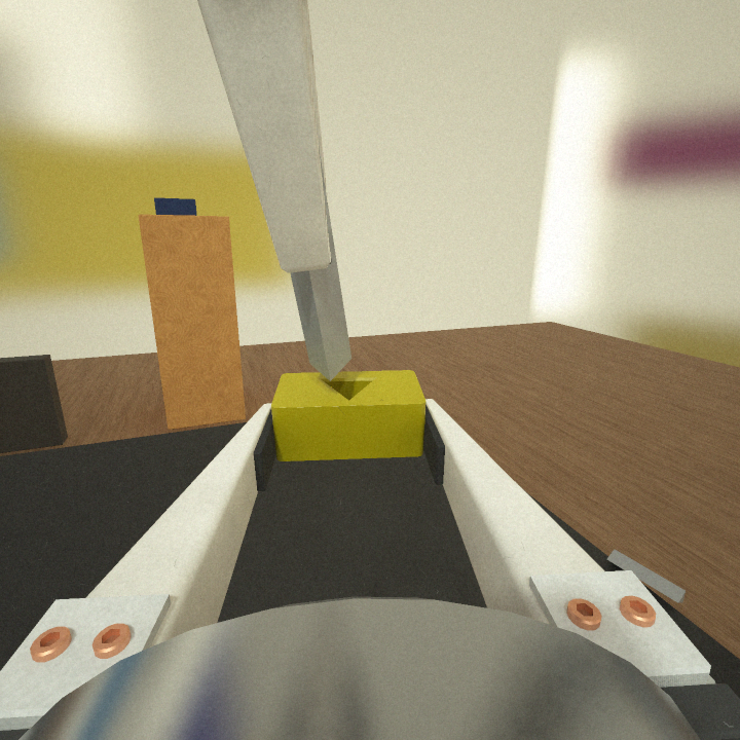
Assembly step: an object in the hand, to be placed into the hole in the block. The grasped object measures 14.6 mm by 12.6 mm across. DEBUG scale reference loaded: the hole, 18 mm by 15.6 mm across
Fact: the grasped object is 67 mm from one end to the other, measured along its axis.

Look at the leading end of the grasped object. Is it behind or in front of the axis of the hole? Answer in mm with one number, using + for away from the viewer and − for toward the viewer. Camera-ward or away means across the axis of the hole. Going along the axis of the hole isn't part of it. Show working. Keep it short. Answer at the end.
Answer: Tip at (330, 368), hole at (348, 385)
Gap along the axis ≈ 8.1 mm
Pushed straight in, it lands at (331, 390)
Its miss has a component of 4.7 px toward the viewer
Scale that way ≈ 1.22 px/mm
Offset = 4.7 / 1.22 = 3.9 mm
Answer: -3.9
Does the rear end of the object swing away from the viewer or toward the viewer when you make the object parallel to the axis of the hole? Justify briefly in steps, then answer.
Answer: Tip at (330, 368)
30 mm back along its center line: (315, 284)
If it were straight, that would be at (327, 279)
The difference has a component of 3.1 px toward the viewer
At about 0.65 px/mm, that's 3.1 / 0.65 = 4.8 mm
Its rear end leans asin(4.8 / 30) = 9° that way, so its tip points away from the viewer
Answer: away
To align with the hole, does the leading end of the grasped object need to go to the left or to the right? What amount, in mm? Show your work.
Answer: Tip at (330, 368), hole at (348, 385)
Gap along the axis ≈ 8.1 mm
Pushed straight in, it lands at (331, 390)
Its miss has a component of 17.1 px to the left
Scale that way ≈ 2.88 px/mm
Offset = 17.1 / 2.88 = 5.9 mm
Answer: right, 5.9 mm
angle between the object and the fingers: 0°
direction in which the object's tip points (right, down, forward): [0.11, 0.85, 0.52]
